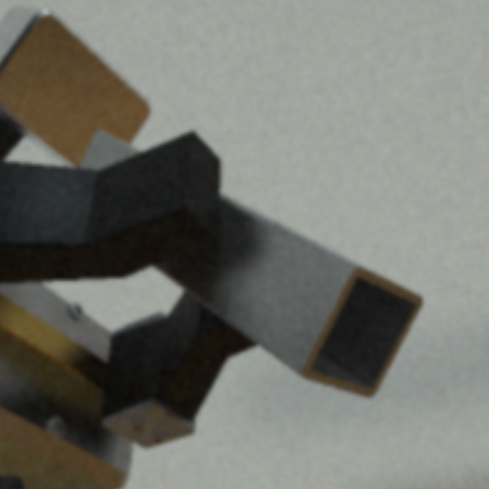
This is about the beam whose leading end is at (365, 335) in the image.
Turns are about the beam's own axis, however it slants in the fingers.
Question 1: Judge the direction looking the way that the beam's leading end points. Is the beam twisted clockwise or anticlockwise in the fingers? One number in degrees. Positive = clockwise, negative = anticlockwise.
15.9
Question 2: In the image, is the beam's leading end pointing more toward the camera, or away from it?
Toward
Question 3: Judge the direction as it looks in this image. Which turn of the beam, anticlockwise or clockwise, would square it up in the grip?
Clockwise
